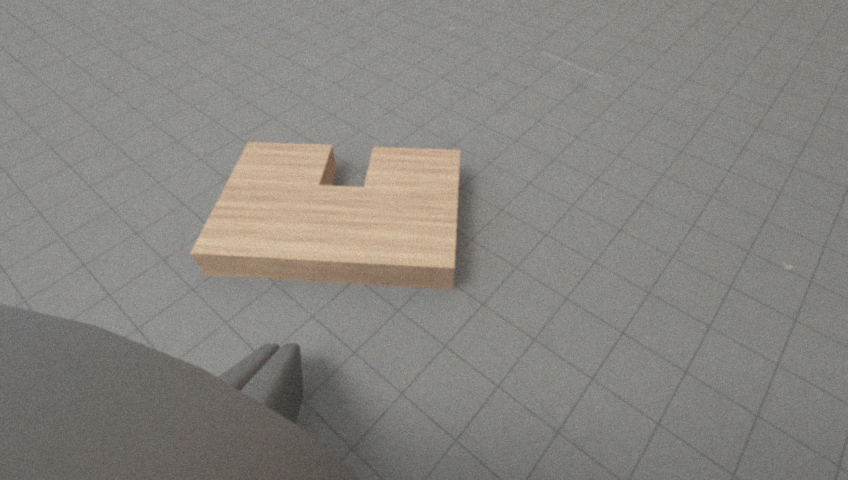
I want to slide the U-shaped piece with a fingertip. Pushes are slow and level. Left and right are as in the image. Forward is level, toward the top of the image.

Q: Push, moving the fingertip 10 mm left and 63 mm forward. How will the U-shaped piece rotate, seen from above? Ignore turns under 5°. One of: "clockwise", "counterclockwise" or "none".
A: clockwise

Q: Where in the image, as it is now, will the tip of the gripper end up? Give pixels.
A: (291, 185)

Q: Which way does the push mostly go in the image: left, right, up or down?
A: up

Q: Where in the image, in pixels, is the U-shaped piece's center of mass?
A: (339, 211)
